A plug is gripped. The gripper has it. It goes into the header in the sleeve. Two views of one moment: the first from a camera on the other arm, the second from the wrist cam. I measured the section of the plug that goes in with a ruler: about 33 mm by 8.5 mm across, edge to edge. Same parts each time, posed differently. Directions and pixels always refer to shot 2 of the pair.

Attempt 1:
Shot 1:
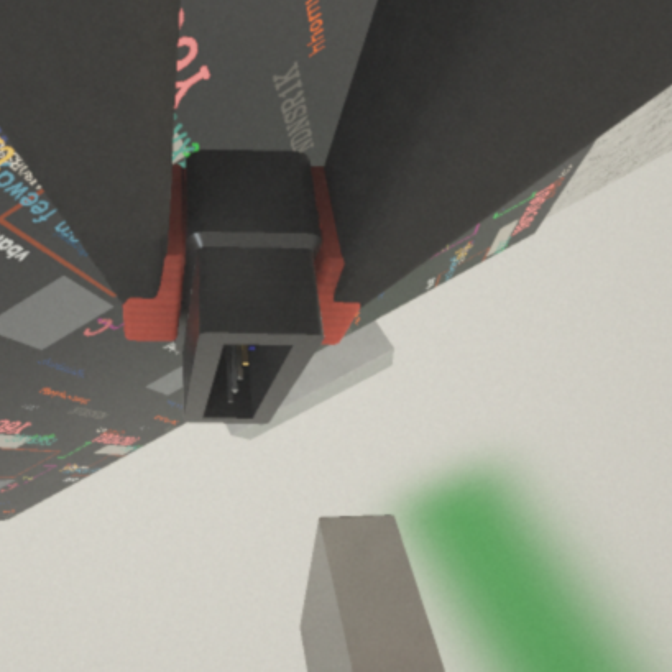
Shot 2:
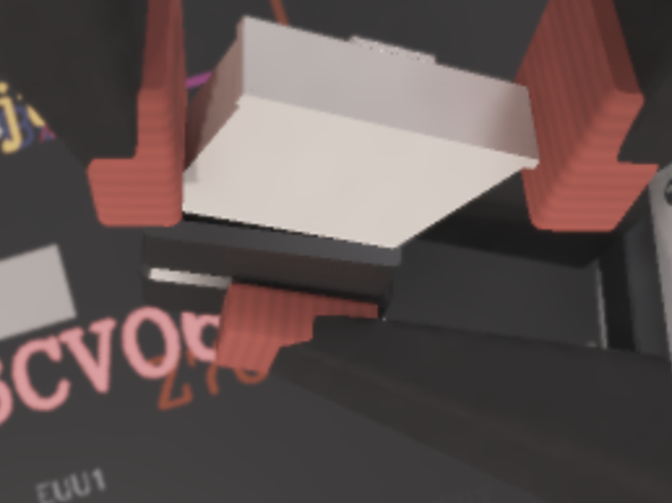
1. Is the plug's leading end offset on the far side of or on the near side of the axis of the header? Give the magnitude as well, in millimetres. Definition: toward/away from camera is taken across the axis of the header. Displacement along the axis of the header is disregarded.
12 mm to the near side
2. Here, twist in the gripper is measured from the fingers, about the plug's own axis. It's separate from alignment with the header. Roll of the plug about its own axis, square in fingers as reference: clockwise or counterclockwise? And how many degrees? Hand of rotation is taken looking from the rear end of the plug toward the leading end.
1° clockwise

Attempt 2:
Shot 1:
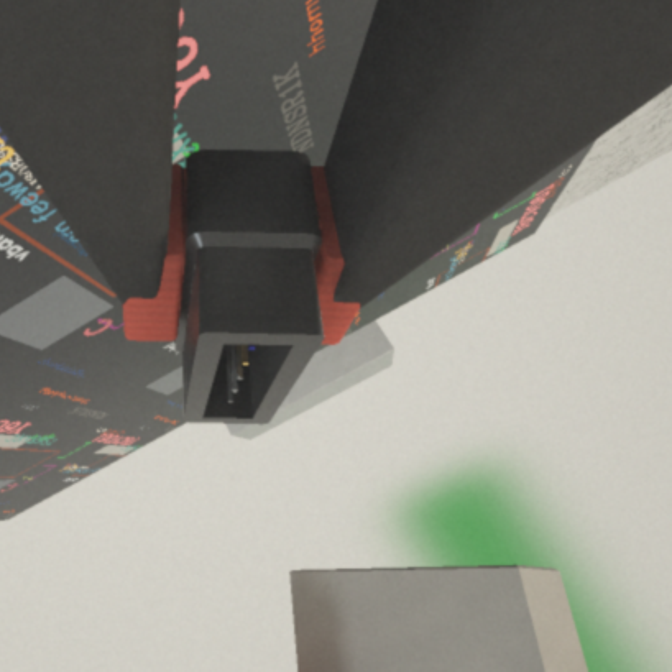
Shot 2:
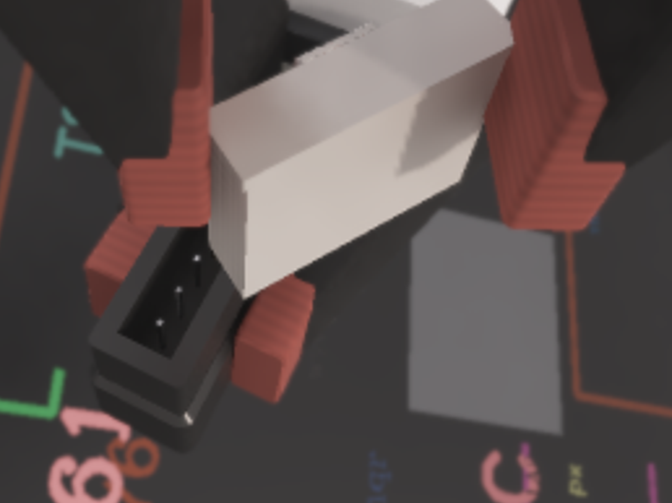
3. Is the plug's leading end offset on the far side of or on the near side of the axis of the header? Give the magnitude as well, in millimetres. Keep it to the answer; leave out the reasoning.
5 mm to the near side
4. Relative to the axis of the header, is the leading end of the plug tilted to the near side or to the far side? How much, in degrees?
1° to the far side
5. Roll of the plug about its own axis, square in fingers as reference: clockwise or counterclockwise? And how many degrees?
31° counterclockwise

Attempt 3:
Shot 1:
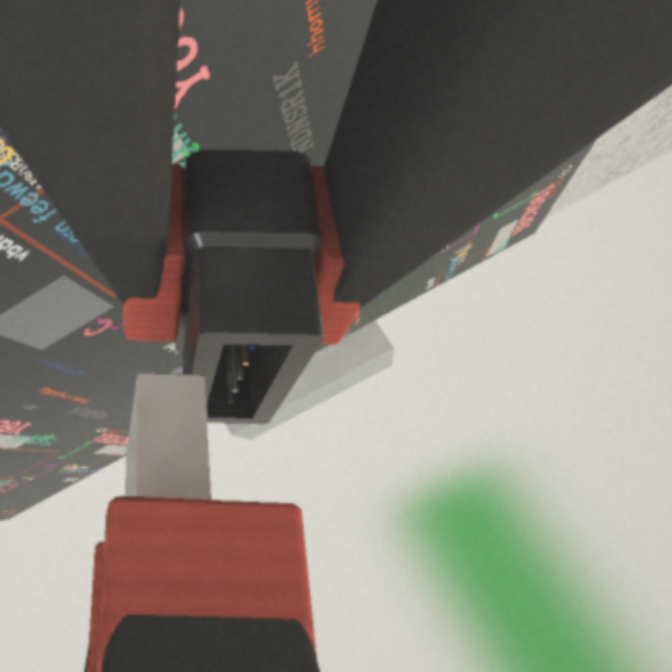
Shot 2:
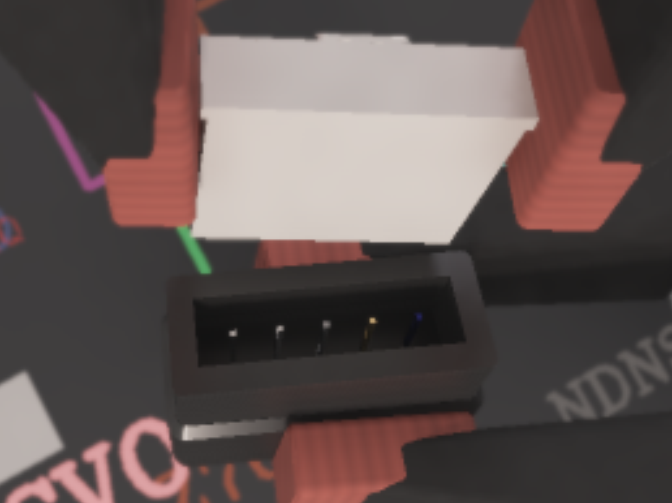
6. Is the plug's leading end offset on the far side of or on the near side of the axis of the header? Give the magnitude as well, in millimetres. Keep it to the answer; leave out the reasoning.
12 mm to the far side
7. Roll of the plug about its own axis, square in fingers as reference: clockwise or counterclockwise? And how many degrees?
2° counterclockwise
